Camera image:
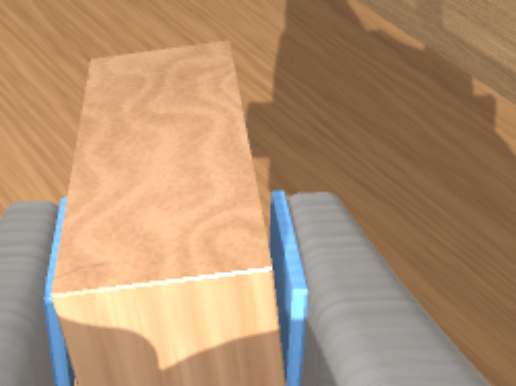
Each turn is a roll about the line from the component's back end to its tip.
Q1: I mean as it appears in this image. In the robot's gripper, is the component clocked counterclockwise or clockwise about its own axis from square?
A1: counterclockwise
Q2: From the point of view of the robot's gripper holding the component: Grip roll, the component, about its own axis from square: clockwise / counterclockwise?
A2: counterclockwise
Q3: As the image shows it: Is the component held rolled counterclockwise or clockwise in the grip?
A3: counterclockwise
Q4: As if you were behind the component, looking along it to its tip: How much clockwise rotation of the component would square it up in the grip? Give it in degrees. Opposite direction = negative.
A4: 7
